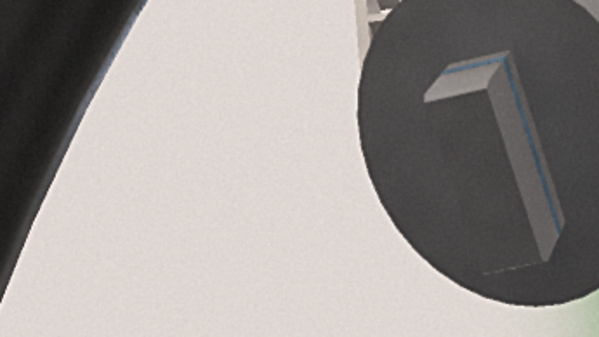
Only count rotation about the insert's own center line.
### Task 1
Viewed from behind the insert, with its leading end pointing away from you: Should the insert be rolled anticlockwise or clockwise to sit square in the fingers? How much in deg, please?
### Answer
Anticlockwise, 6°
